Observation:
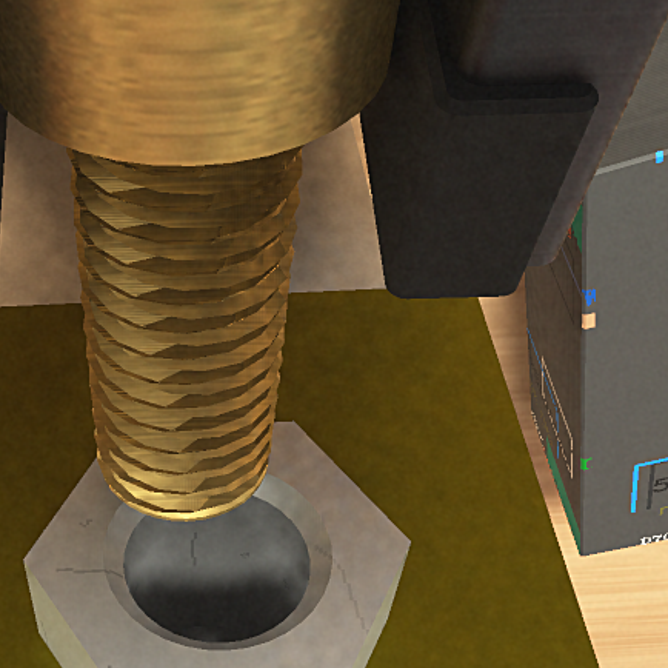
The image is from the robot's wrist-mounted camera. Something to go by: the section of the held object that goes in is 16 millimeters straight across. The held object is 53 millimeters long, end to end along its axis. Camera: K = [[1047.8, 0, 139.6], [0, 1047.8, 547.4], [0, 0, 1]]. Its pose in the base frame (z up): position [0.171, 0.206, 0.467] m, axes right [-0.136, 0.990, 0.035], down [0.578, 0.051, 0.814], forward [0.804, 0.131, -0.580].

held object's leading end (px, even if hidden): (183, 457)
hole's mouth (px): (217, 550)
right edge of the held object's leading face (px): (263, 459)
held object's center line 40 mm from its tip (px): (185, 21)
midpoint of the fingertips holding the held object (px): (184, 172)
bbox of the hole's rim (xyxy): [123, 477, 312, 632]
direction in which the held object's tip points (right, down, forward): [0.03, 0.59, 0.81]
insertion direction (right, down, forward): [0.03, 0.58, 0.81]
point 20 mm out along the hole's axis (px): (224, 394)
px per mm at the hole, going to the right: 11.2
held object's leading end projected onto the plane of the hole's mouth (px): (183, 481)
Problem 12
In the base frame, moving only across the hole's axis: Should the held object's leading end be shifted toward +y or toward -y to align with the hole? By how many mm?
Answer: +y, 2.5 mm
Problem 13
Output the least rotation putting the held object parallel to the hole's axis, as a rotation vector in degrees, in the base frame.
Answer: [0, 1, 0]
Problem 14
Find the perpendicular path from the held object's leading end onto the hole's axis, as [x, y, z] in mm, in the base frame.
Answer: [-0.4, 2.5, 8.1]
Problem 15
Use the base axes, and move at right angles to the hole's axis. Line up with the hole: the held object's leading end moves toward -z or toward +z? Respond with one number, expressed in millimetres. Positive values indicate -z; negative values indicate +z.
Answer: -8.1
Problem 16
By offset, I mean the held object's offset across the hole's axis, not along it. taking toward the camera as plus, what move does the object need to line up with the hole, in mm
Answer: +7.8 mm
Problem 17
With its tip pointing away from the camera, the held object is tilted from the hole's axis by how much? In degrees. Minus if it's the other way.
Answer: -1
